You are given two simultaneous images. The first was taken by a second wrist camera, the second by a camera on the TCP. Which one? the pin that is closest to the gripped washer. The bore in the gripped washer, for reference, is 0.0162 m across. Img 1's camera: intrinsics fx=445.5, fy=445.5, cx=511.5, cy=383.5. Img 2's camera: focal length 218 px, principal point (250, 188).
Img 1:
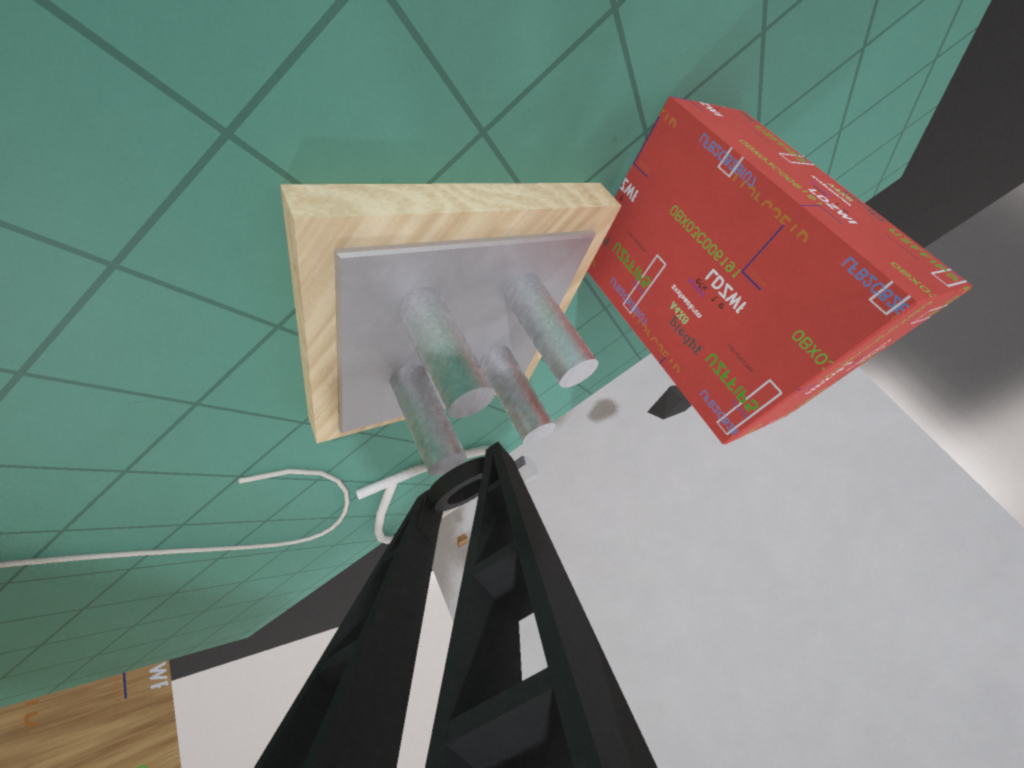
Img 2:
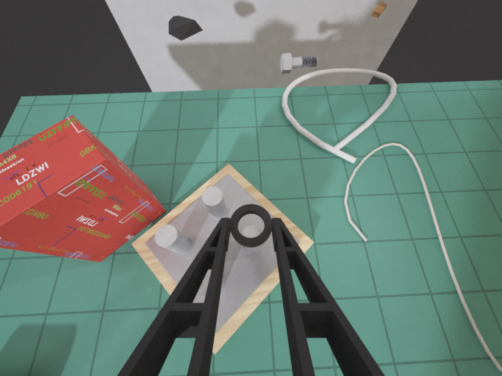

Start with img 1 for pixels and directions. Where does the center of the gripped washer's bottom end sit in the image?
(461, 476)
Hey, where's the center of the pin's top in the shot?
(447, 464)
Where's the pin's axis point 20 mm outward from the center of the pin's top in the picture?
(472, 519)
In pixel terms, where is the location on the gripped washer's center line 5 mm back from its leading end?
(468, 489)
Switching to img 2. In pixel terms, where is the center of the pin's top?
(251, 236)
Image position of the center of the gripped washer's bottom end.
(251, 226)
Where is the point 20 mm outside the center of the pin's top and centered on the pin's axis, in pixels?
(251, 228)
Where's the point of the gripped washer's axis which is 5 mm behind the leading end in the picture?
(250, 224)
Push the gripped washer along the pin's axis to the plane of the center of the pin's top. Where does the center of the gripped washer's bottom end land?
(251, 228)
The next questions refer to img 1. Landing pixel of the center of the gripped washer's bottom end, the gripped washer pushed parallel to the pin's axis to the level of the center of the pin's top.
(456, 465)
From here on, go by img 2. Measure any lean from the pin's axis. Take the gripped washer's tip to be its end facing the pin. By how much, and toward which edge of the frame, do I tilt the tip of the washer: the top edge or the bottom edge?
2° toward the top edge
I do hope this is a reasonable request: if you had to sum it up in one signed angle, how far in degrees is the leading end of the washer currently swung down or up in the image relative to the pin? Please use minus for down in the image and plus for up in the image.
-2°
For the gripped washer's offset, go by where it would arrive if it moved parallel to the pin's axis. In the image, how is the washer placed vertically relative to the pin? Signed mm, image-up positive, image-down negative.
+5.0 mm
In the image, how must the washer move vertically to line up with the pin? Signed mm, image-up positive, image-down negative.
-5.0 mm
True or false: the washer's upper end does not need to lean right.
false
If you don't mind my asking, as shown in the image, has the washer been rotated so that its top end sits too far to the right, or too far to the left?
Its top end sits 2° too far to the left.
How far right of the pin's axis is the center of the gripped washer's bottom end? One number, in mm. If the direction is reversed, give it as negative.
-0.4
